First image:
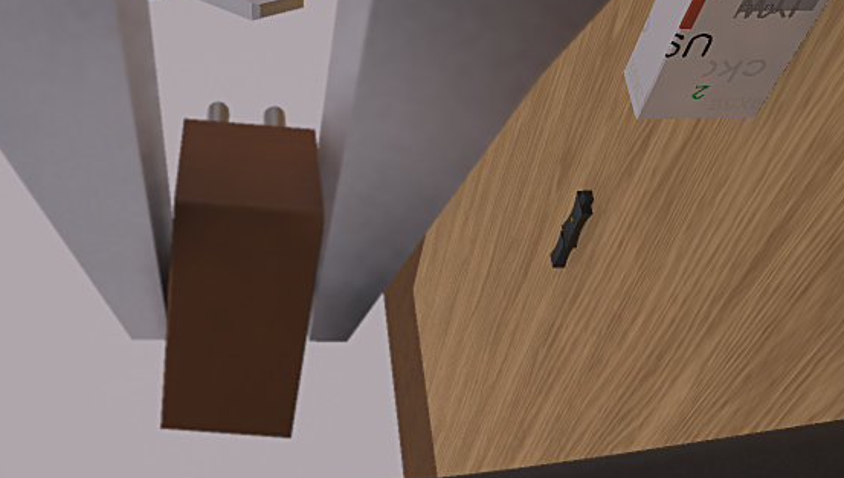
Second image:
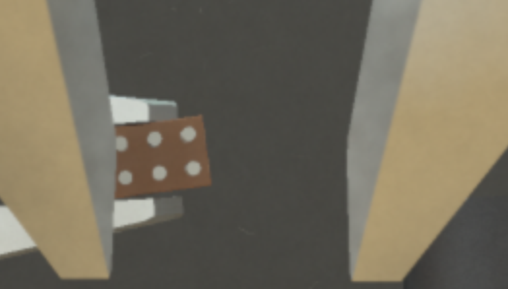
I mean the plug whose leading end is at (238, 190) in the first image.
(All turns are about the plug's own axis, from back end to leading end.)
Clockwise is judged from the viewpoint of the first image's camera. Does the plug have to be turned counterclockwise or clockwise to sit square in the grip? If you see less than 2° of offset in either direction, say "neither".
Counterclockwise

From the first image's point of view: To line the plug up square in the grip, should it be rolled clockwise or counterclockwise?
Counterclockwise
